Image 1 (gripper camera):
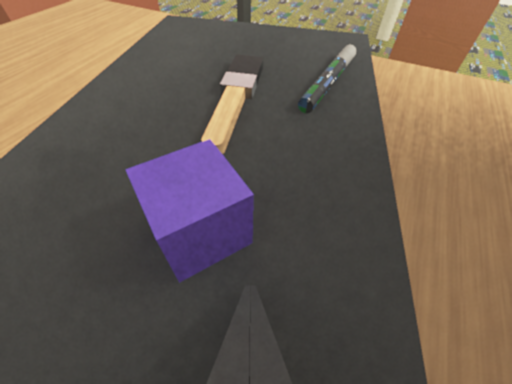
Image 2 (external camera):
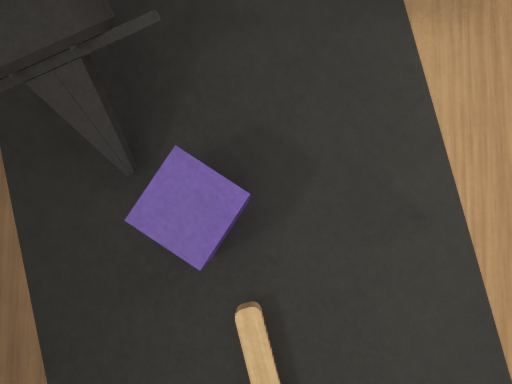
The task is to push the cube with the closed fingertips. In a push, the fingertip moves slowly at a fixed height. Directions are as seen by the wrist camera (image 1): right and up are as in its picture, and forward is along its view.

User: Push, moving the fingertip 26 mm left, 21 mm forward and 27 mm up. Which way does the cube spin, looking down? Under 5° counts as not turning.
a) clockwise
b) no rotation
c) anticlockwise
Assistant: b

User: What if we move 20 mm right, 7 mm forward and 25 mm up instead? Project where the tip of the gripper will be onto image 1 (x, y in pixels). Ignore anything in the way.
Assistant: (285, 248)
